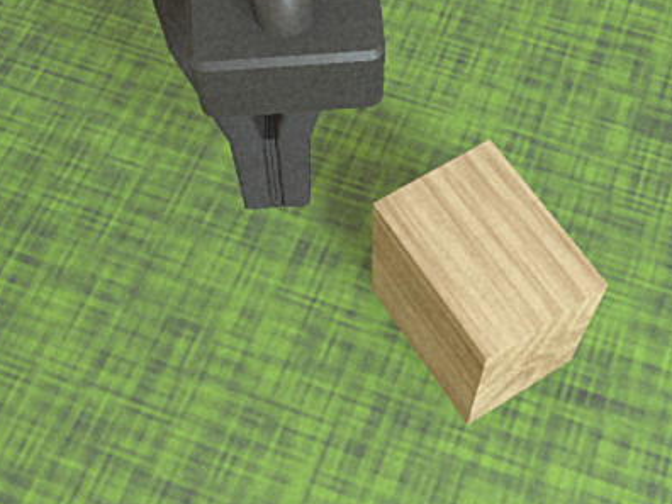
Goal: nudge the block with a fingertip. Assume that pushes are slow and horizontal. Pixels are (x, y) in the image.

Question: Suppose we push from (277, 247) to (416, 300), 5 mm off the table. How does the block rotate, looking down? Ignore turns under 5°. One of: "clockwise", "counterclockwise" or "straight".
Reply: straight
